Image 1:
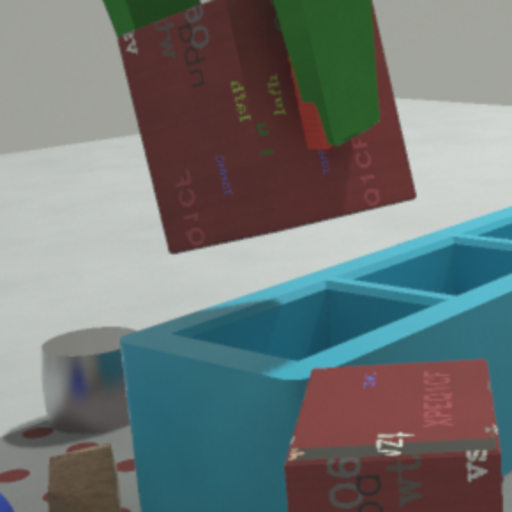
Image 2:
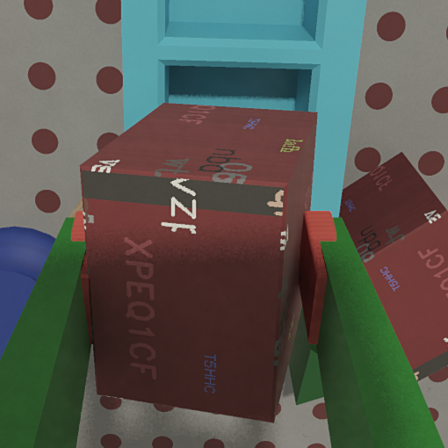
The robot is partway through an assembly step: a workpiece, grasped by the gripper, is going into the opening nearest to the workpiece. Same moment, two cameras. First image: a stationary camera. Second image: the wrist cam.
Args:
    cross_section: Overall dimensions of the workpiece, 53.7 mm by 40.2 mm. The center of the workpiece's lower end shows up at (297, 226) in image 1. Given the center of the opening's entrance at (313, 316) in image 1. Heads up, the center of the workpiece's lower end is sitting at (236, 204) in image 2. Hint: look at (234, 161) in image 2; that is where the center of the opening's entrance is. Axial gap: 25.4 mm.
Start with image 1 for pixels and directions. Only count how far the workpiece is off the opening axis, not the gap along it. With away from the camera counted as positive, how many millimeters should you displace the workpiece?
2.1 mm
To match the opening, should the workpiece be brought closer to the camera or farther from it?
Farther
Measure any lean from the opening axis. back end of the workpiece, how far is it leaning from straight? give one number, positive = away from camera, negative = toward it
+11.3°
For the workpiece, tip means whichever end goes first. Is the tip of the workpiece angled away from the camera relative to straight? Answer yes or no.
no
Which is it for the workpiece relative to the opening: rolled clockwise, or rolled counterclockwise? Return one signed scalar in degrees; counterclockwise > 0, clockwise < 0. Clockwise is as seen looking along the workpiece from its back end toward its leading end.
1.6
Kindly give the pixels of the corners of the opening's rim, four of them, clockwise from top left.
(180, 332), (325, 282), (438, 300), (297, 357)
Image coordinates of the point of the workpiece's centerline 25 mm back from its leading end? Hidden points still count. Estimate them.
(275, 133)
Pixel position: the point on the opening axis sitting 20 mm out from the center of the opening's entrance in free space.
(307, 244)
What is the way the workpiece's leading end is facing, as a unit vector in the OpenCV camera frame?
[0.22, 0.97, 0.07]
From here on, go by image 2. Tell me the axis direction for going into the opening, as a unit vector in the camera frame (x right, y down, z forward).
[0.00, -0.46, 0.89]
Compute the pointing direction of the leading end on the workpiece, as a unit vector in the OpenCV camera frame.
[0.24, -0.41, 0.88]
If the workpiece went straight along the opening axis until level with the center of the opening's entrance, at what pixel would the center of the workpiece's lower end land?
(233, 171)
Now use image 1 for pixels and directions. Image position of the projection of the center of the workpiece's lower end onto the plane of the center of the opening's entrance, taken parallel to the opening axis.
(304, 319)
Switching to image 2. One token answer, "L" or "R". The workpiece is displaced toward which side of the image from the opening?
L
